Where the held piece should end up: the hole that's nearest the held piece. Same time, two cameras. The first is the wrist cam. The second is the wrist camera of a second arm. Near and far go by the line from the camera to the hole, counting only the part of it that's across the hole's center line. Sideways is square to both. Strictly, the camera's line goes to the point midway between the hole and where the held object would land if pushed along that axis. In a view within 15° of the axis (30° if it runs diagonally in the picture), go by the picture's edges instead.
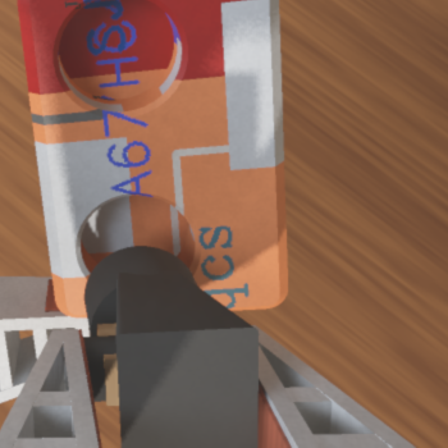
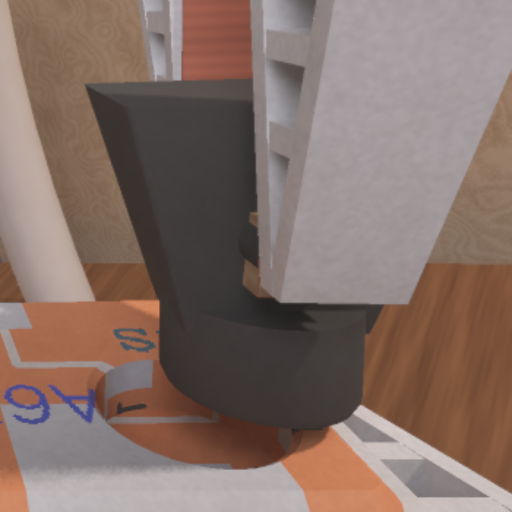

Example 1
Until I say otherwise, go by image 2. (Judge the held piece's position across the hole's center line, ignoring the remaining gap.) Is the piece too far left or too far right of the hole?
right
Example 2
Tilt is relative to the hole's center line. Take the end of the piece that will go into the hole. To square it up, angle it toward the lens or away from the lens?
Away from the lens
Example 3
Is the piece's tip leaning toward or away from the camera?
It's leaning toward the camera.
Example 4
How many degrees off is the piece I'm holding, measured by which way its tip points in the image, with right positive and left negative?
1.9°
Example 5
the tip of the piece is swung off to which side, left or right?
right
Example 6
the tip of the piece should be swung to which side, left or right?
left
